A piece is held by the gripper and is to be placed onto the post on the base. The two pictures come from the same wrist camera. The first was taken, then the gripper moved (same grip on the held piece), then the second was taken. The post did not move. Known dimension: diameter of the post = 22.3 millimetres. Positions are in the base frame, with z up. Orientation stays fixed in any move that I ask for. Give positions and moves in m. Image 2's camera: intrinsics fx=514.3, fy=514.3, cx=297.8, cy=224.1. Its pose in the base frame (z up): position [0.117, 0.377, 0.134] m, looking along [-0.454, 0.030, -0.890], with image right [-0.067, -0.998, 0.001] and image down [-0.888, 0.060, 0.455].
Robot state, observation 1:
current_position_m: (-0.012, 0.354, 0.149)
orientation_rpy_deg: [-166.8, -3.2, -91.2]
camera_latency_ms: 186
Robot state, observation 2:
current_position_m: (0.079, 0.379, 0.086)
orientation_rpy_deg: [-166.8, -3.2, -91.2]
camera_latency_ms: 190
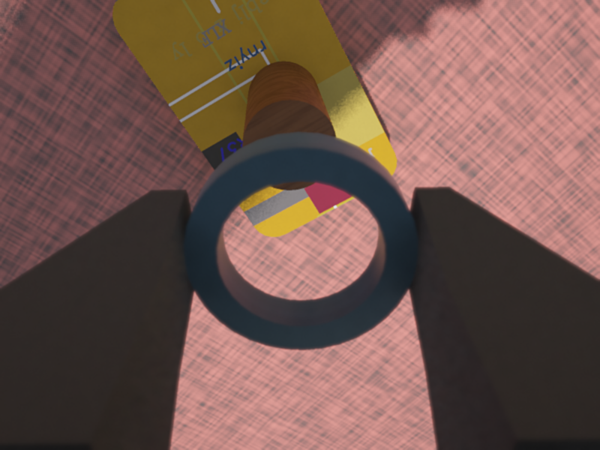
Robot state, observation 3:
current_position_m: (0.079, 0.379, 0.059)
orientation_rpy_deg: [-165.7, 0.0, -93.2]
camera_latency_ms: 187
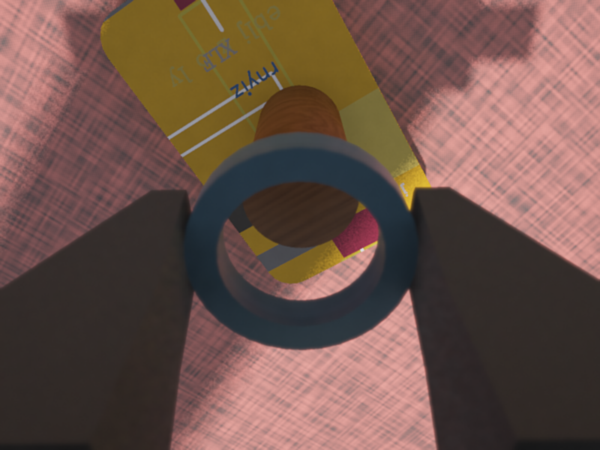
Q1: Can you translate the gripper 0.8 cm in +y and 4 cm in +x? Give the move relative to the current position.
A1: (0.040, 0.008, 0.000)
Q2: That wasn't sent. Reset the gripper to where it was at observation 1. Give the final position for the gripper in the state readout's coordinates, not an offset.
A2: (-0.012, 0.354, 0.149)
